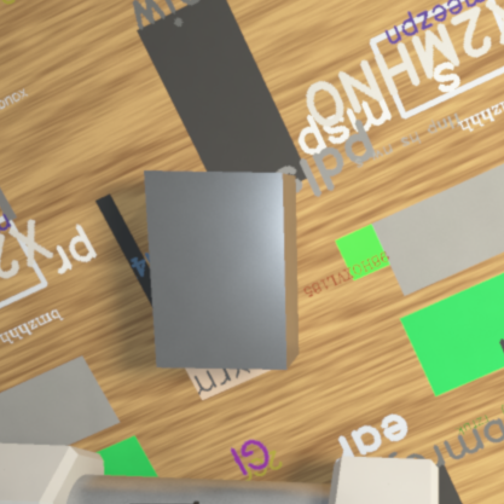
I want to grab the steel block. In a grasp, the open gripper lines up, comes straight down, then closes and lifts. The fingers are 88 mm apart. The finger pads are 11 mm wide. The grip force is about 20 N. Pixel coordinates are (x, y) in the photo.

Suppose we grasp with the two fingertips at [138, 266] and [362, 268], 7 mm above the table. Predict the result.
It's held firmly, and lifts cleanly.
